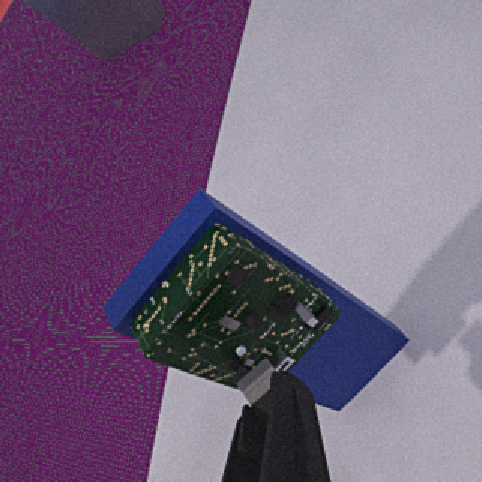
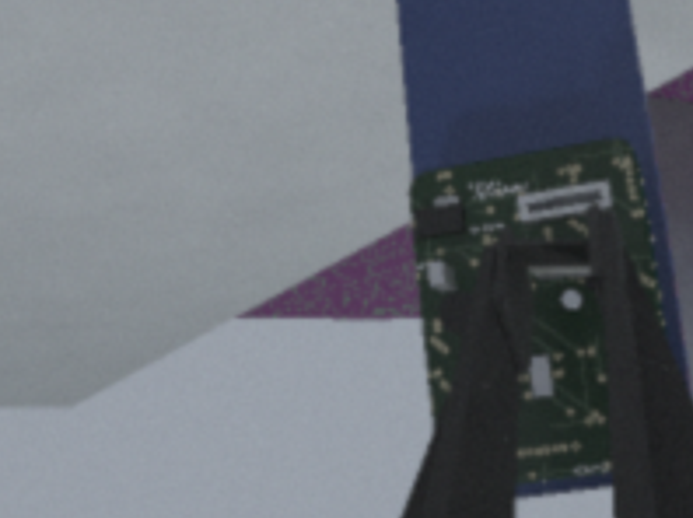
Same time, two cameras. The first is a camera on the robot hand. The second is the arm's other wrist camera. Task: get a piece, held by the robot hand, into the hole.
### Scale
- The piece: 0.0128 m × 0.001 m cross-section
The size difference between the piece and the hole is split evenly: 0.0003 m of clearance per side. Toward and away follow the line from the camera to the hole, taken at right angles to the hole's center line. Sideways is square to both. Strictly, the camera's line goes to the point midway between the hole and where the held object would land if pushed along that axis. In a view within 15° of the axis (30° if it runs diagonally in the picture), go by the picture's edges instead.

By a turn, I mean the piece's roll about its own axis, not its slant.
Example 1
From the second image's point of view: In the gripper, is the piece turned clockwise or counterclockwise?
clockwise

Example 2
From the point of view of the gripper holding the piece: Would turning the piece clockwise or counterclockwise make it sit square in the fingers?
counterclockwise

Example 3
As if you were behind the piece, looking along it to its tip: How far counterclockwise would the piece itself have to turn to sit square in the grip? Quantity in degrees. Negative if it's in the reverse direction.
14
